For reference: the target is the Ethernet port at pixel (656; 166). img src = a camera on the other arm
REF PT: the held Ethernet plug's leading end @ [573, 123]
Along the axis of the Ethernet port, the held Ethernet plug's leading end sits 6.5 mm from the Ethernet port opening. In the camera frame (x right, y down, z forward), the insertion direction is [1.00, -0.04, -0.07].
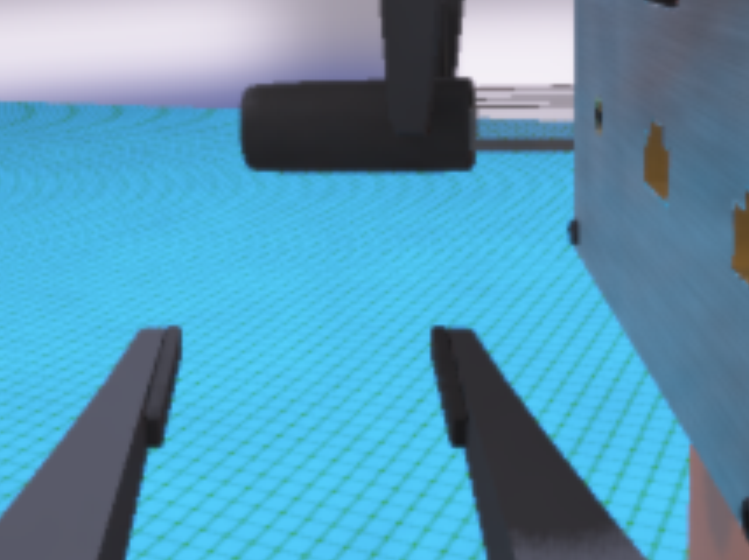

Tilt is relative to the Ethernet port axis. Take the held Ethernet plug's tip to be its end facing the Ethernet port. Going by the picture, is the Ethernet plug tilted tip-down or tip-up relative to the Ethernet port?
tip-down
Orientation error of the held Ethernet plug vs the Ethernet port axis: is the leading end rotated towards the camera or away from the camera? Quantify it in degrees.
towards, 10 degrees
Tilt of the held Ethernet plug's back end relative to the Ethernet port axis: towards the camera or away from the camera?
away
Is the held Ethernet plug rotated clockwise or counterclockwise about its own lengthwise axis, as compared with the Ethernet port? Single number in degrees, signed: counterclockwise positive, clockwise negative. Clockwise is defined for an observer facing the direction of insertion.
2
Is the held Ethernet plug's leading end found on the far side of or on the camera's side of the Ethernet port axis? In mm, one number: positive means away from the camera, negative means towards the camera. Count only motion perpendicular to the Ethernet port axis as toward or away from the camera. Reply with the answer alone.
22
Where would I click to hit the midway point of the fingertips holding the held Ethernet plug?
[421, 142]
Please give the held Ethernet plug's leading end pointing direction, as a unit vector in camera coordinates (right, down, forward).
[0.97, 0.00, -0.25]
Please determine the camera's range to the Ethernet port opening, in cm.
14.6 cm
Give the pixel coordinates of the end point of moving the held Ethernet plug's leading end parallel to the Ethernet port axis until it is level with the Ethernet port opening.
[618, 121]
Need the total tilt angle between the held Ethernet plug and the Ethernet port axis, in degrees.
11 degrees
